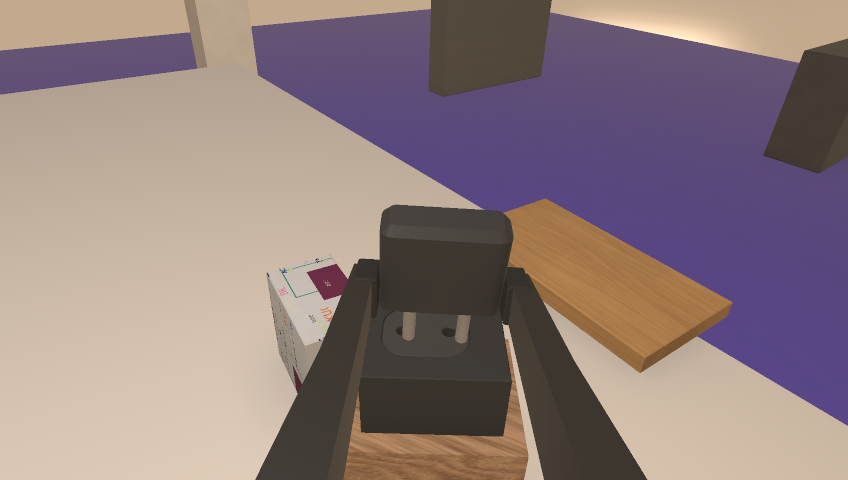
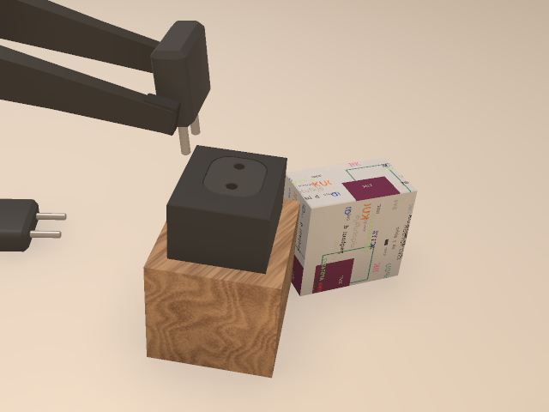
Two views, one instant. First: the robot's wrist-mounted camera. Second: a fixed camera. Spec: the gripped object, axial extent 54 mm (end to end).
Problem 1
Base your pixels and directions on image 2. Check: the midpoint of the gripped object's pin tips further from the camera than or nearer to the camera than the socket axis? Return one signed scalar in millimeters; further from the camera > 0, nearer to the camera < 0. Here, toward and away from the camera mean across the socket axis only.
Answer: 1.5
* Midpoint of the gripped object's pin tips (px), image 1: (434, 338)
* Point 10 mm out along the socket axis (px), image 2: (236, 158)

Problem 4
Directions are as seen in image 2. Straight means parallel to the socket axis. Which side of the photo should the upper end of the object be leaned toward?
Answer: The right.

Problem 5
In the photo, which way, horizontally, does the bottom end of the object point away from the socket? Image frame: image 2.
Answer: Right

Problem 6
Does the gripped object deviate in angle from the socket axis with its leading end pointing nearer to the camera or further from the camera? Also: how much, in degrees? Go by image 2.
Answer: 1° further
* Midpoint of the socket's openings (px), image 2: (235, 175)
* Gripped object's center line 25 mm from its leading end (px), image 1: (439, 288)
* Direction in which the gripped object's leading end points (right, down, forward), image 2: [0.04, 0.82, 0.58]
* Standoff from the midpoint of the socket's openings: 16.5 mm
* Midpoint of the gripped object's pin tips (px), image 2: (191, 143)

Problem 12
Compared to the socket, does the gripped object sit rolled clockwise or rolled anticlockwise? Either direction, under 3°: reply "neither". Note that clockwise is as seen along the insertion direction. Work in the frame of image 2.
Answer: neither

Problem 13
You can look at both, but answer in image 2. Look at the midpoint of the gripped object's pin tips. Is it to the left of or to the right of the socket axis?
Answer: Left
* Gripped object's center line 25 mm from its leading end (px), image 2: (185, 95)
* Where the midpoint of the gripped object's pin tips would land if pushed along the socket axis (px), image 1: (433, 370)
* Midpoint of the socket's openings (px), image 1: (425, 331)
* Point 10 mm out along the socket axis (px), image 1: (426, 312)
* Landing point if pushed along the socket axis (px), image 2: (190, 172)

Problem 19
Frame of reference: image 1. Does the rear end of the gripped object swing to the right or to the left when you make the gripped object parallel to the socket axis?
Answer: Left

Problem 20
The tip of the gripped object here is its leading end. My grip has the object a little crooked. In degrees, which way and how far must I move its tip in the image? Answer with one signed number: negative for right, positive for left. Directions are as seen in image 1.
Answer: -2°

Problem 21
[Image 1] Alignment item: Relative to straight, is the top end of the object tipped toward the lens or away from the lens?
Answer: The top end is tipped 6° toward the lens.

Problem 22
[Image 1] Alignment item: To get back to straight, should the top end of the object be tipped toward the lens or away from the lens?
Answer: The top end should be tipped 6° away from the lens.
